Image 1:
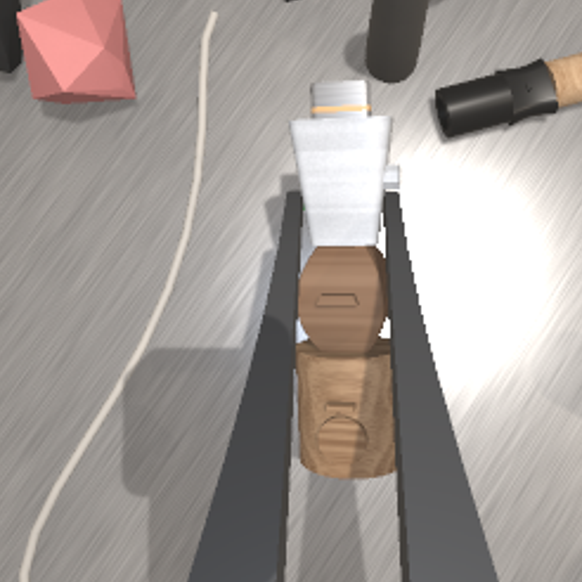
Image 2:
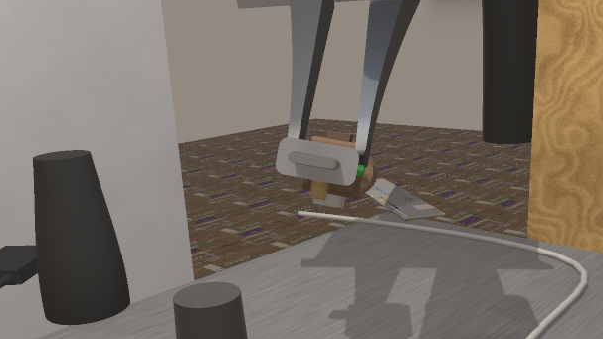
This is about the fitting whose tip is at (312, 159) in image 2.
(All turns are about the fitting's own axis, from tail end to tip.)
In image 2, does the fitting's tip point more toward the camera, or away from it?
Toward
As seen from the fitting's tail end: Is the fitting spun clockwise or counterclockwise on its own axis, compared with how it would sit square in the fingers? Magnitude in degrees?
11.1 deg counterclockwise
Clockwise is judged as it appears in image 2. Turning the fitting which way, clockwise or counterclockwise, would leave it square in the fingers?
Counterclockwise
